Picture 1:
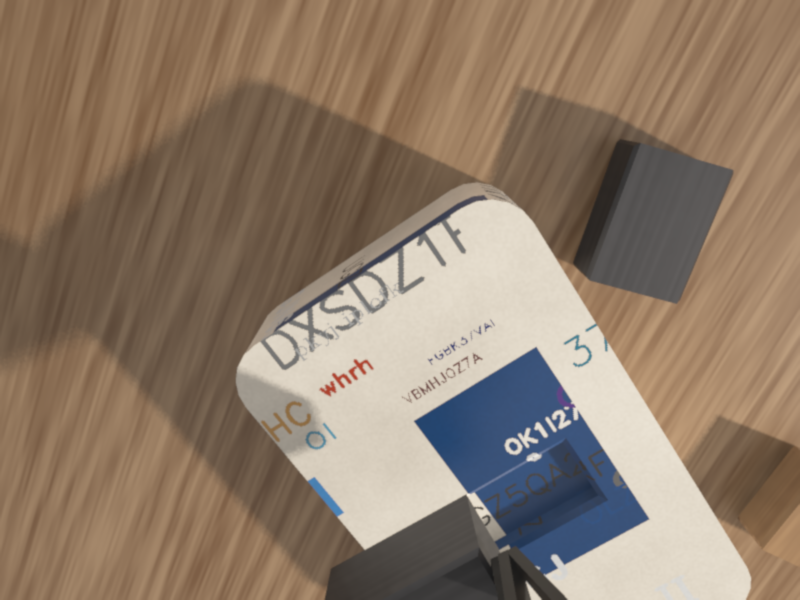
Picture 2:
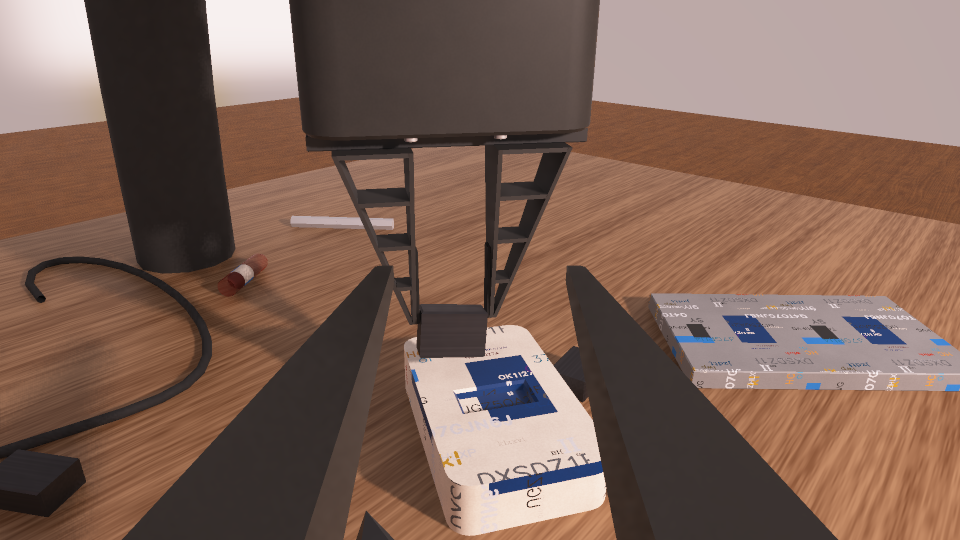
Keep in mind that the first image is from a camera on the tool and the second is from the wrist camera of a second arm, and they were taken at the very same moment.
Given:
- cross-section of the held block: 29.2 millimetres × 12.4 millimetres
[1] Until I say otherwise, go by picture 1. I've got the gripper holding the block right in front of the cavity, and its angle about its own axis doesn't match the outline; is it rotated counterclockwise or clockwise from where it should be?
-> It's rotated 4° clockwise from where it should be.
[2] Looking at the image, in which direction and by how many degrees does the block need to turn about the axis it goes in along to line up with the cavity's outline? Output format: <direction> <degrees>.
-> counterclockwise 4
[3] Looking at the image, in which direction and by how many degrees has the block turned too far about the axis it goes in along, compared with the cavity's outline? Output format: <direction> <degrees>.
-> clockwise 4
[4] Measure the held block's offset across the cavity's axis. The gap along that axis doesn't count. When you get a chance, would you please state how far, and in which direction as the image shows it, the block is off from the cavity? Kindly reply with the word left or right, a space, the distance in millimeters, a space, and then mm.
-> left 22 mm
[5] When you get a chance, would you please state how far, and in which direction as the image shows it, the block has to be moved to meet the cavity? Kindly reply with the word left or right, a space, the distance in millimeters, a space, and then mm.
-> right 22 mm
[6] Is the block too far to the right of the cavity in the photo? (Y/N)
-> N
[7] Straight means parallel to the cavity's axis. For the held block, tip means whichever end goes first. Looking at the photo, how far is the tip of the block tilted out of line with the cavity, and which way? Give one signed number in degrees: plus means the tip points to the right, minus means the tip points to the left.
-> -2°
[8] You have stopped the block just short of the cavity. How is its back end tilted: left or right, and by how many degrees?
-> Right, 2°
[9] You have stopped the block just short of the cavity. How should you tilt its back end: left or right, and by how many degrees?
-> Left, 2°
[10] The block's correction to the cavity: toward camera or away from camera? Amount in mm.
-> Away from camera, 5 mm.
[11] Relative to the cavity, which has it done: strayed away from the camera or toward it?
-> toward
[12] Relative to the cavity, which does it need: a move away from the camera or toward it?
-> away
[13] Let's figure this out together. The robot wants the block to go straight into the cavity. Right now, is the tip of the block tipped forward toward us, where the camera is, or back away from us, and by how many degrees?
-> Back away from us, 11 degrees.
